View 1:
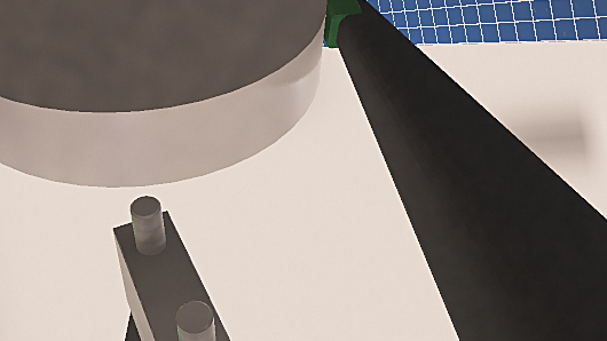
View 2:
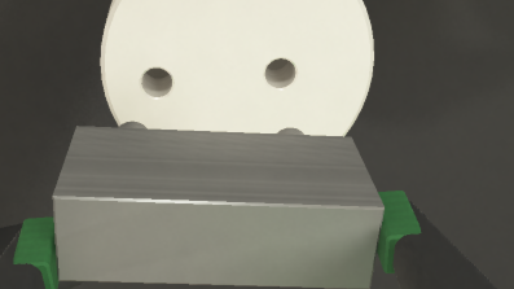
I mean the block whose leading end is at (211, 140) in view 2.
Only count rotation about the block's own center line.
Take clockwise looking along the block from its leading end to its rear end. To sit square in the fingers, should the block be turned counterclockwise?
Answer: no
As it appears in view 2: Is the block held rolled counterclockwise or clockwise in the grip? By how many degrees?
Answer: clockwise, 7°
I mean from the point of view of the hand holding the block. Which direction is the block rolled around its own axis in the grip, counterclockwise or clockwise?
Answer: clockwise
